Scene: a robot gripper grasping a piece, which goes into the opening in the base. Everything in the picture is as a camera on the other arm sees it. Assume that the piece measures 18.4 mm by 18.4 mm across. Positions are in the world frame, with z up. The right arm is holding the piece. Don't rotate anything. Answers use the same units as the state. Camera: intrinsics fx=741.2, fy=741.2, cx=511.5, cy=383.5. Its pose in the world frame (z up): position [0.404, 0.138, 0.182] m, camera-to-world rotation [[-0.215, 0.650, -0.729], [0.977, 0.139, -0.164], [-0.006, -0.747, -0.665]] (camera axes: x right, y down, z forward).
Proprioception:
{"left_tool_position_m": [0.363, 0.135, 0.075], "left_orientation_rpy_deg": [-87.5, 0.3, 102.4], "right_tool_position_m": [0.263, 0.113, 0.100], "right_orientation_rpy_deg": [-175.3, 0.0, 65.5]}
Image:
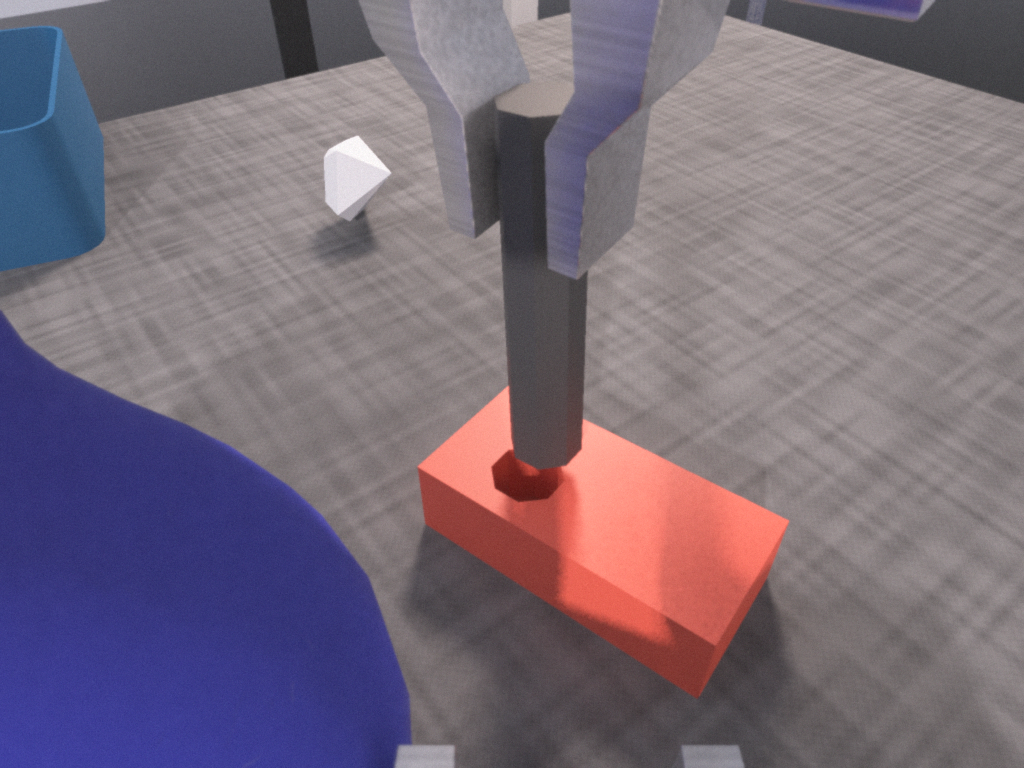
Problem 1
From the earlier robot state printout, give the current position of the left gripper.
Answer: [0.363, 0.135, 0.075]
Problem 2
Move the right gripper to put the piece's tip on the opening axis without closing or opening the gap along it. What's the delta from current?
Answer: [0.004, -0.004, 0.000]
